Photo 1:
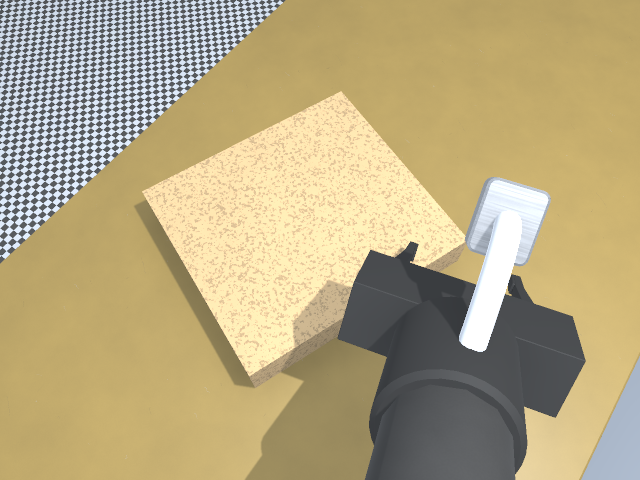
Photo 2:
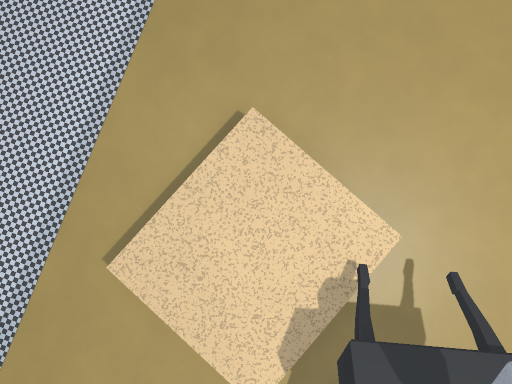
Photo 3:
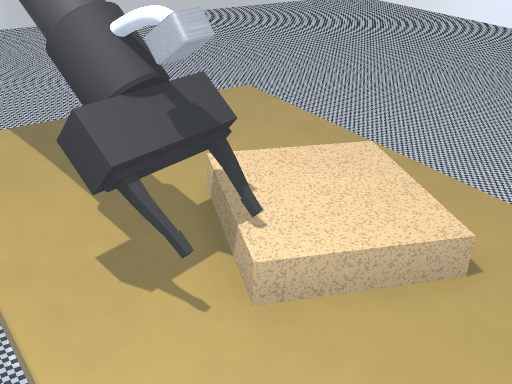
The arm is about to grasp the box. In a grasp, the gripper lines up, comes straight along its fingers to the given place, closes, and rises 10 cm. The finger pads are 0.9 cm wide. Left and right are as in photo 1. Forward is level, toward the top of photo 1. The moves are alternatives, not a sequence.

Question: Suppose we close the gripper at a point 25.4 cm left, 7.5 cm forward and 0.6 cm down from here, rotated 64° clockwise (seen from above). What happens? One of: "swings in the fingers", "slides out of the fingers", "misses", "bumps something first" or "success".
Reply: misses

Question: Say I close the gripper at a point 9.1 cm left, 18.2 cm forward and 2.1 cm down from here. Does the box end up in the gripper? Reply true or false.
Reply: false
